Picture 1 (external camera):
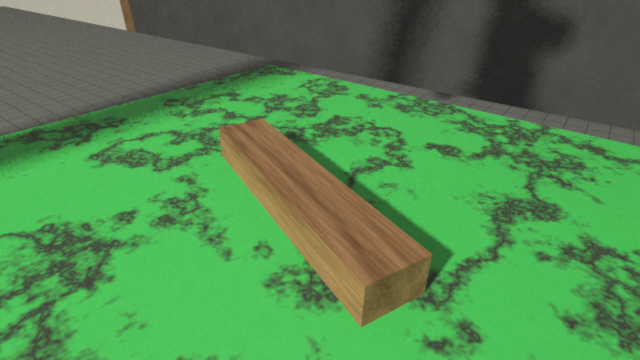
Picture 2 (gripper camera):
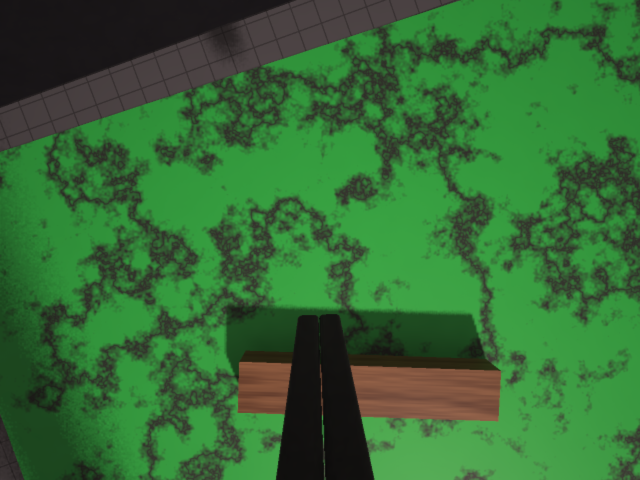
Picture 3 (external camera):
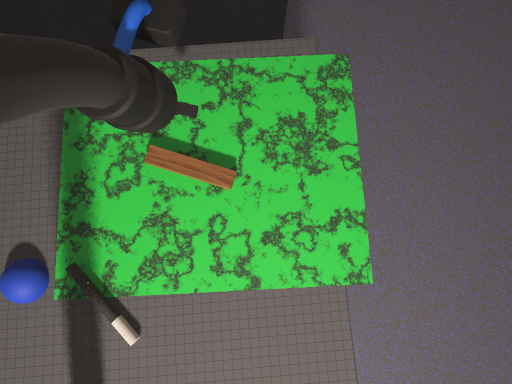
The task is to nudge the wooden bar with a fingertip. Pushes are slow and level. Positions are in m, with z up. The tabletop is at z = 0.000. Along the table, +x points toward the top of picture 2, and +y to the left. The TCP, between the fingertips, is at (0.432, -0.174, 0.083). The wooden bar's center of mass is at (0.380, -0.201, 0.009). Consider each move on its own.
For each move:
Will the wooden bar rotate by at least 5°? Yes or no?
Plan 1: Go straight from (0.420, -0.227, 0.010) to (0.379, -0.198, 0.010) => No
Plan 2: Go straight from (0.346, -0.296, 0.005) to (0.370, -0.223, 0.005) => Yes
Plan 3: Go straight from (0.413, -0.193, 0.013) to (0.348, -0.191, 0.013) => Yes
